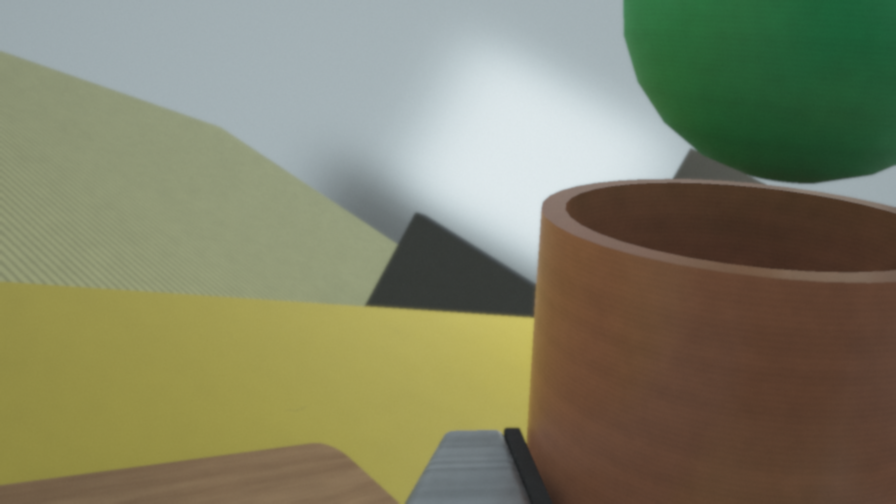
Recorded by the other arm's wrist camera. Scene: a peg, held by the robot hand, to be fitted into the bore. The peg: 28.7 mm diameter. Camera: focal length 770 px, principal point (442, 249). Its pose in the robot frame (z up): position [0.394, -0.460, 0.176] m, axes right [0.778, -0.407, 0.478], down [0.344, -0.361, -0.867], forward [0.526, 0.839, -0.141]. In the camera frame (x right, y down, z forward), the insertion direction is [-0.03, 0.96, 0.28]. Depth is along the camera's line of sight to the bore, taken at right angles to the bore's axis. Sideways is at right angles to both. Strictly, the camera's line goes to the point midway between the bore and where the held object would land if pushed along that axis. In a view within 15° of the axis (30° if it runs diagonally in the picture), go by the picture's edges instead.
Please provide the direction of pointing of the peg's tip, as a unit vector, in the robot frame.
[0.43, -0.09, -0.90]

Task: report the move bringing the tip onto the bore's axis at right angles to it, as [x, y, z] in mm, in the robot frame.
[-2.0, 1.1, -1.1]

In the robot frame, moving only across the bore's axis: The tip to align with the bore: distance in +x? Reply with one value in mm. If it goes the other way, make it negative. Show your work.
Move right ≈ -2.4 mm, along [0.56, -0.73, 0.38]
Move away from the camera ≈ -0.9 mm, along [0.69, 0.67, 0.28]
x: -2.4 × 0.56 + -0.9 × 0.69 = -2.0 mm
=> -2.0

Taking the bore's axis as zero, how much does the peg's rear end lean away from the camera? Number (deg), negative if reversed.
+1

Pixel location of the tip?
(781, 176)

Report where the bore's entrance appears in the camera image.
(744, 217)

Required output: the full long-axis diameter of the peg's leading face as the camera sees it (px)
76 px

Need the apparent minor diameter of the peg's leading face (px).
10 px

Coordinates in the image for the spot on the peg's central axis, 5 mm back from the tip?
(793, 114)

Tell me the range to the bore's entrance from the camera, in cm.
6.8 cm

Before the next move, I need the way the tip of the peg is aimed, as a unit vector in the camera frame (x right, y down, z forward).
[-0.06, 0.96, 0.27]

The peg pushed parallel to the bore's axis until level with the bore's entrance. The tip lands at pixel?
(775, 218)

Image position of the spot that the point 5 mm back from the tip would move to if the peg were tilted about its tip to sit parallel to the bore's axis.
(791, 114)
